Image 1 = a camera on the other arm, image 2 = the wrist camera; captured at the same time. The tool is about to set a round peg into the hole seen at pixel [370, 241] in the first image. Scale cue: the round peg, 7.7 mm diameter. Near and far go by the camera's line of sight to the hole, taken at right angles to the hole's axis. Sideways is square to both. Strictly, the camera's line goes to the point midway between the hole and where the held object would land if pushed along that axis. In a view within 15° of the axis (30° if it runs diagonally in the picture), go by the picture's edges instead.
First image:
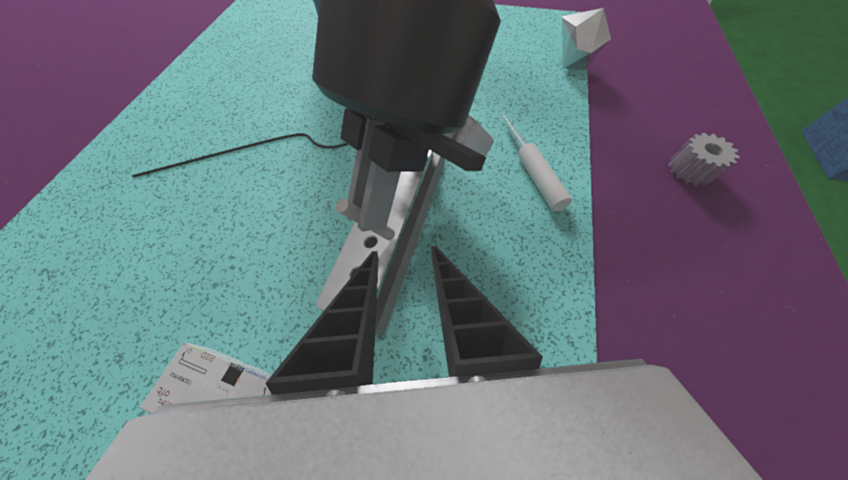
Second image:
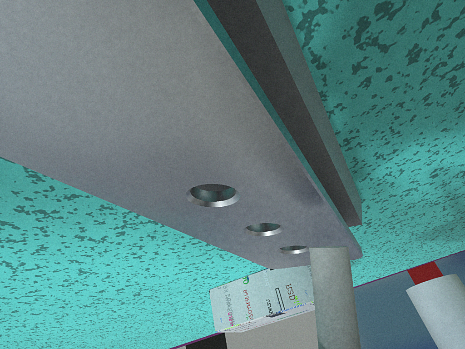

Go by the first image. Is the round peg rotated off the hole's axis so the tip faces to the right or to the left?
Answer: right

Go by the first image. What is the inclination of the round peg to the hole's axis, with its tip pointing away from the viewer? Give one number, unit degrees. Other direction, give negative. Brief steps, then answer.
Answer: Tip at (389, 234)
30 mm back along its center line: (361, 217)
If it were straight, that would be at (372, 205)
The difference has a component of 2.7 px toward the viewer
At about 1.34 px/mm, that's 2.7 / 1.34 = 2.0 mm
Its back end leans asin(2.0 / 30) = 4° that way, so its tip points away from the viewer
Final answer: 4

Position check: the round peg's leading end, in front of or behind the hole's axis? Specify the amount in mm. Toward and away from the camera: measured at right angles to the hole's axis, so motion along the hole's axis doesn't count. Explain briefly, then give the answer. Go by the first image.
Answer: The first image: tip at (389, 234), hole at (370, 241)
The second image: tip at (328, 247), hole at (263, 230)
Let g be the gap along the axis, d the offset away from the first image's camera, and s the offset to the right in the first image
s ≈ 12.7 mm
In the first image it looks -3.3 mm out along the axis: 0.63 g + 0.78 d - 0.04 s = -3.3
In the second image it looks 4.1 mm out along the axis: 0.95 g - 0.1 d - 0.29 s = 4.1
Solving: g = 7.2 mm, d = -9.4 mm
Final answer: in front, 9.4 mm

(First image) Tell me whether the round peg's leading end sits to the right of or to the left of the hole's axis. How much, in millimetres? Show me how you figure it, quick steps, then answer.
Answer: Tip at (389, 234), hole at (370, 241)
Gap along the axis ≈ 7.3 mm
Pushed straight in, it lands at (393, 240)
Its miss has a component of 19.5 px to the right
Scale that way ≈ 1.54 px/mm
Offset = 19.5 / 1.54 = 12.7 mm
Final answer: right, 12.7 mm
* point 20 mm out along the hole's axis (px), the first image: (358, 225)
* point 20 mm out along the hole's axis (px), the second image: (270, 320)
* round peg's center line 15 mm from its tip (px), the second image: (337, 327)
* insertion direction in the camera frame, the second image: [-0.02, -0.87, 0.50]
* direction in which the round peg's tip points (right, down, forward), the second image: [-0.03, -0.97, 0.23]
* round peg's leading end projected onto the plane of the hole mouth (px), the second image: (322, 213)

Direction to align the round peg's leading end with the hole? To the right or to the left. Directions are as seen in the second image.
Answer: left

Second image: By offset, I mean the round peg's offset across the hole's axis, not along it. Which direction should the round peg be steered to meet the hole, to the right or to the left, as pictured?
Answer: It should be steered to the left.
